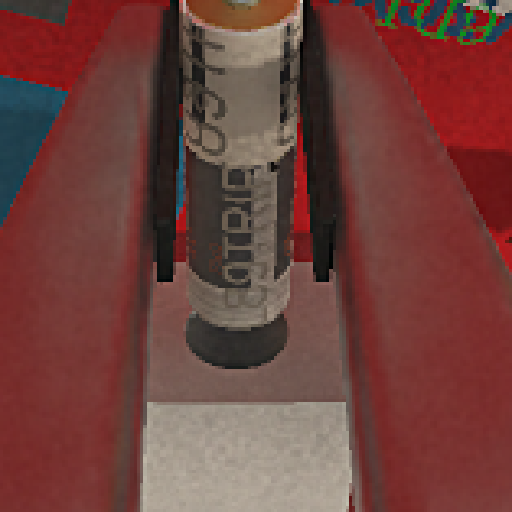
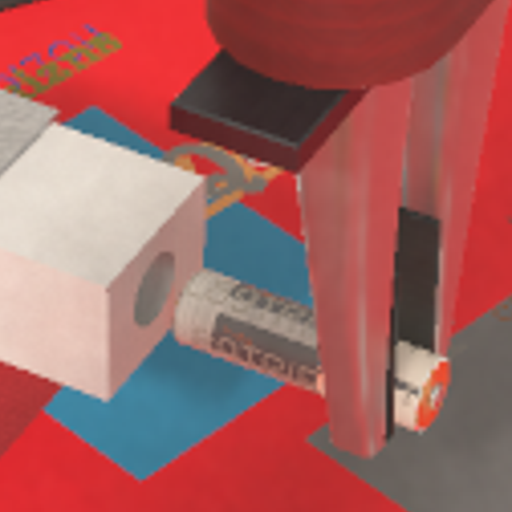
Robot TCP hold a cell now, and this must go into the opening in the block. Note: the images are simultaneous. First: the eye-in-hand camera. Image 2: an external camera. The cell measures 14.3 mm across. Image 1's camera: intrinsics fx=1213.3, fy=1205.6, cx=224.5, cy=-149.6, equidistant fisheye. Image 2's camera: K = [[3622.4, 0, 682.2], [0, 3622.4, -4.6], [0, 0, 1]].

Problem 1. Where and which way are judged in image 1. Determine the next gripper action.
It's lined up and straight, so guide it straight in.
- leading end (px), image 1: (238, 294)
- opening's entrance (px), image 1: (236, 331)
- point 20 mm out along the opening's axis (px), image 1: (237, 233)
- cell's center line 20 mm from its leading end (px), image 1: (239, 190)
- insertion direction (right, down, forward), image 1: [0.00, 0.90, 0.43]
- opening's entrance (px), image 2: (154, 289)
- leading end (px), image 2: (190, 304)
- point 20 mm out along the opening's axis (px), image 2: (250, 324)
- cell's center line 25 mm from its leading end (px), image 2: (311, 349)
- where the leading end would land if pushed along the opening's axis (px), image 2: (154, 291)
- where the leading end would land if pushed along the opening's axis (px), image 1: (238, 330)
